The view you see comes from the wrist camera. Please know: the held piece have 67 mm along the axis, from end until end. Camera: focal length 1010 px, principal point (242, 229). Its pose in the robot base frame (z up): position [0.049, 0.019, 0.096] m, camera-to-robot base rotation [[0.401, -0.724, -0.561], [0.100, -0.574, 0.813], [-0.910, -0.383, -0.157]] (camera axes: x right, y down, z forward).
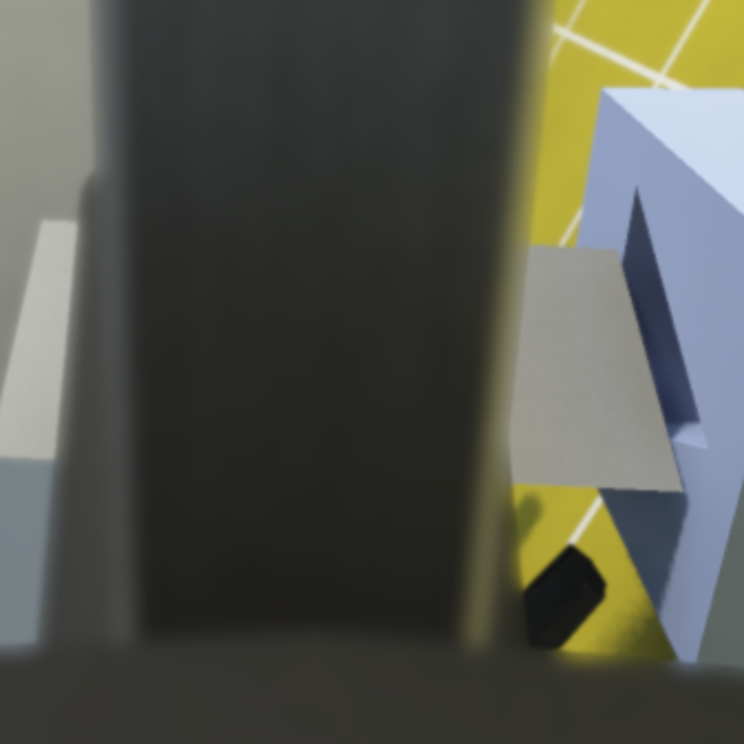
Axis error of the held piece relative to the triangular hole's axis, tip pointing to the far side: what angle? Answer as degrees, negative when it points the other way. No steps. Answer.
1
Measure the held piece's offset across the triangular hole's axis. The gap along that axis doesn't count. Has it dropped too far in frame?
Yes
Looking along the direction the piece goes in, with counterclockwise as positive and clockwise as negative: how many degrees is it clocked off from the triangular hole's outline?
6°
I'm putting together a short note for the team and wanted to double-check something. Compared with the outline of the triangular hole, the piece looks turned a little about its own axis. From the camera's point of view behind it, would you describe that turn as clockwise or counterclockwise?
Counterclockwise
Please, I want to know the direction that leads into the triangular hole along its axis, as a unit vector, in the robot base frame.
[0.39, 0.09, -0.92]
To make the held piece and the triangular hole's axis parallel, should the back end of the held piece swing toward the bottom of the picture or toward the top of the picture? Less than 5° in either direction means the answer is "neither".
neither
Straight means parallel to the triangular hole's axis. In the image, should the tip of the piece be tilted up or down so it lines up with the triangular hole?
up
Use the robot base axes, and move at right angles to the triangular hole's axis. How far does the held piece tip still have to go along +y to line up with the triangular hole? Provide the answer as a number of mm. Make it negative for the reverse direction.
1
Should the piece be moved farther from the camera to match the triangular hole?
No
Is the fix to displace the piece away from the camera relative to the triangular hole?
No
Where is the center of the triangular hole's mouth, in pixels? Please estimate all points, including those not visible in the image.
(640, 348)
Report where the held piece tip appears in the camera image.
(620, 403)
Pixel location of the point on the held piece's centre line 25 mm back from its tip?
(400, 392)
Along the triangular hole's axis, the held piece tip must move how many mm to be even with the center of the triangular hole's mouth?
1 mm
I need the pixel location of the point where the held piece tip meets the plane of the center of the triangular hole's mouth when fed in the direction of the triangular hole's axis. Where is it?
(627, 403)
